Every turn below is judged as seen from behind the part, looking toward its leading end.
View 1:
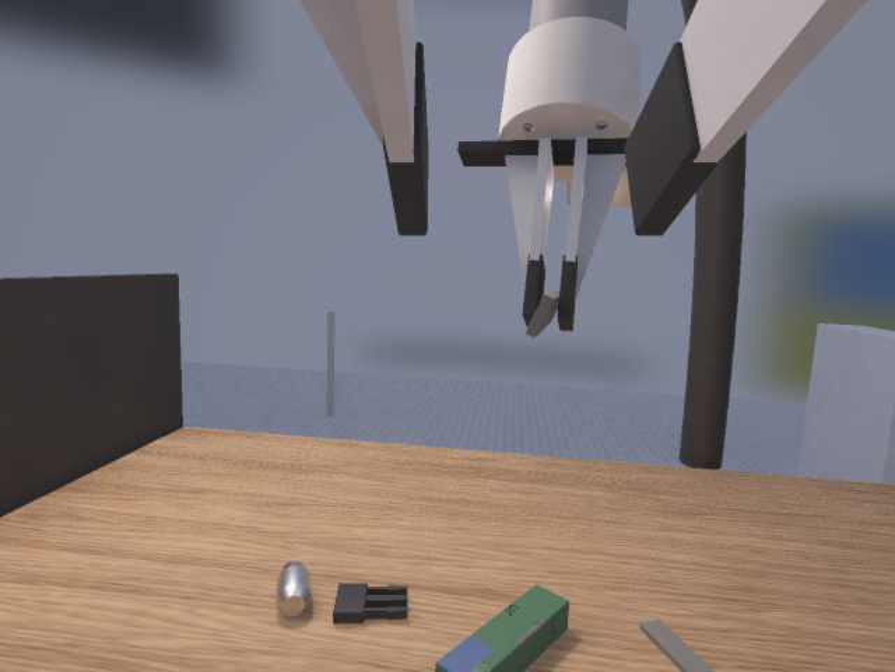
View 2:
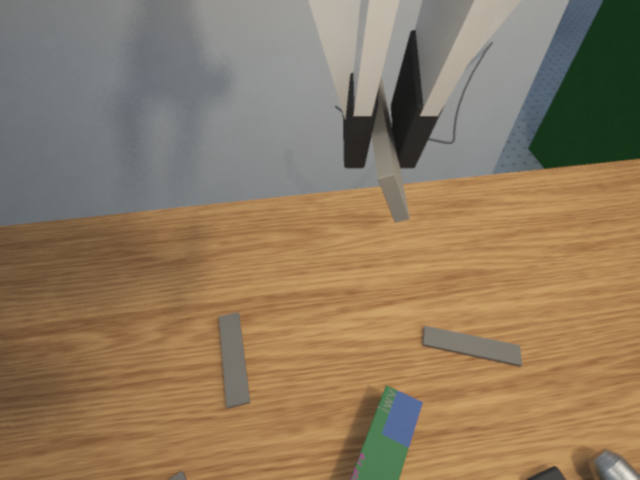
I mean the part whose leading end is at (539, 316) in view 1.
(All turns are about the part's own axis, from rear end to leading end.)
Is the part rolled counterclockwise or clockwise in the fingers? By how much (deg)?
22 degrees counterclockwise
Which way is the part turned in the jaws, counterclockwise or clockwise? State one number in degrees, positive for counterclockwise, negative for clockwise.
22
